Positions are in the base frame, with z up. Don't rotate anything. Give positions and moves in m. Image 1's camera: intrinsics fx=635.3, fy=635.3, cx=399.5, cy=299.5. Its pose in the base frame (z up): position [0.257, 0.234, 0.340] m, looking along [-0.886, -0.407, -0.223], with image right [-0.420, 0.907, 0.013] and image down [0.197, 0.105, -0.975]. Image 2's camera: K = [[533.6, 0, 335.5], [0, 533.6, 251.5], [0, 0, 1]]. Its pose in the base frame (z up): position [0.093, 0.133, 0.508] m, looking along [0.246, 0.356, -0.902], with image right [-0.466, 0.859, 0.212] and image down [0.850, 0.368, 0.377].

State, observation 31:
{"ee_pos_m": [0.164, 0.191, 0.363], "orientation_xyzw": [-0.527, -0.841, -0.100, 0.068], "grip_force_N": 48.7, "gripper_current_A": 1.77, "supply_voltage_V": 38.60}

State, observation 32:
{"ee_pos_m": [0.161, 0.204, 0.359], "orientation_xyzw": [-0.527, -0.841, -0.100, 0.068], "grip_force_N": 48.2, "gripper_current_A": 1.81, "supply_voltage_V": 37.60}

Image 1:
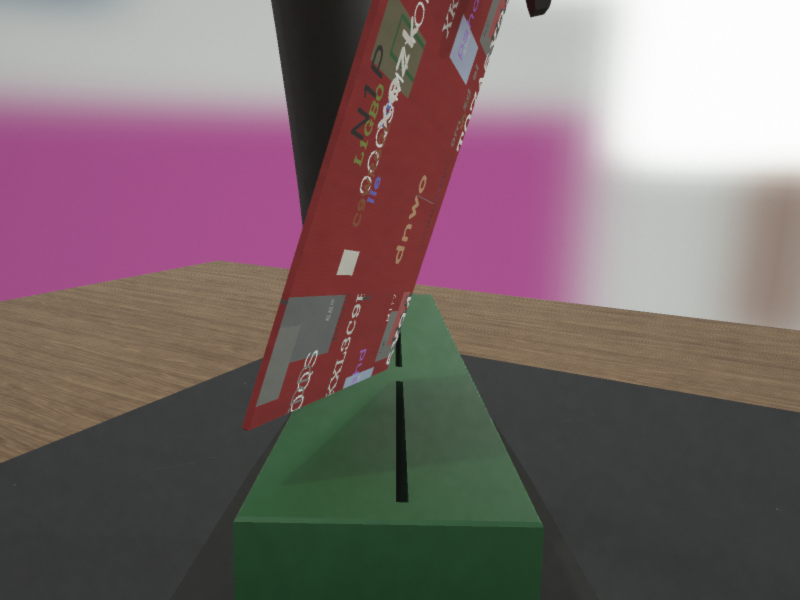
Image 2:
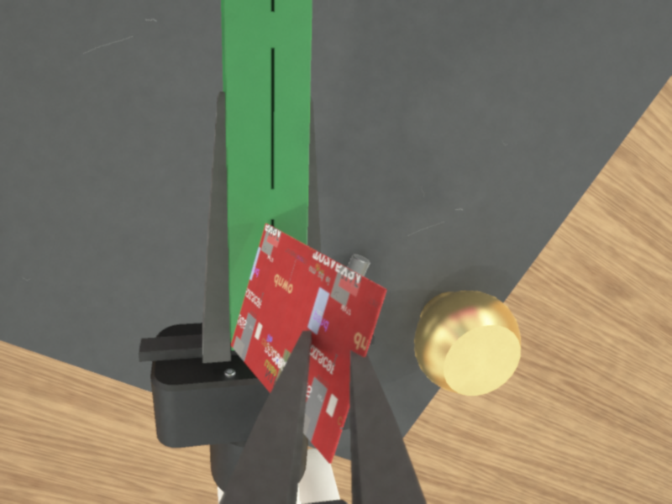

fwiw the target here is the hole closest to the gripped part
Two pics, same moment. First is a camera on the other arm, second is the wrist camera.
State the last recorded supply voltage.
37.60 V
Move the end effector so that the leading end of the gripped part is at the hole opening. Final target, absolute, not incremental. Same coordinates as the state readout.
[0.157, 0.214, 0.354]
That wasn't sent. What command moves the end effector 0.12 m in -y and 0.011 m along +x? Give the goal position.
[0.172, 0.084, 0.359]
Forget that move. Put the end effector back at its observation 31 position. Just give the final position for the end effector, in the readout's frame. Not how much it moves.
[0.164, 0.191, 0.363]
